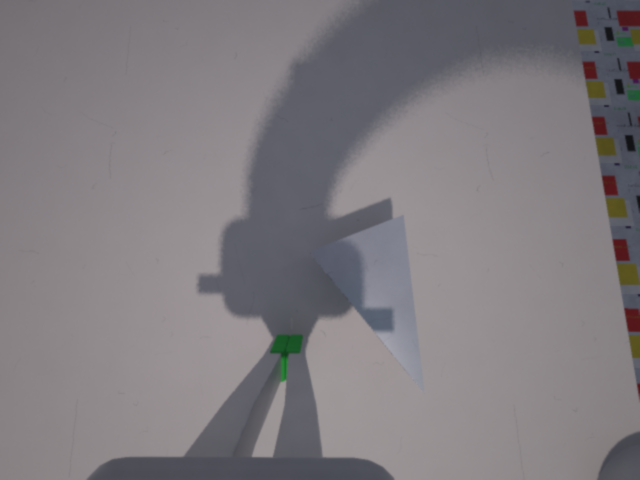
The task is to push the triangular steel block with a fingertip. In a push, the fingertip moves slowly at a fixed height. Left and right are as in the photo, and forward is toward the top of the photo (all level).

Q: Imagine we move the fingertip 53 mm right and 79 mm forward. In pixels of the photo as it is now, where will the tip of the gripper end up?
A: (363, 235)

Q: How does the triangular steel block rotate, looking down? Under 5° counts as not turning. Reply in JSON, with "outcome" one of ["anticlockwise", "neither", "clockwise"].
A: {"outcome": "clockwise"}
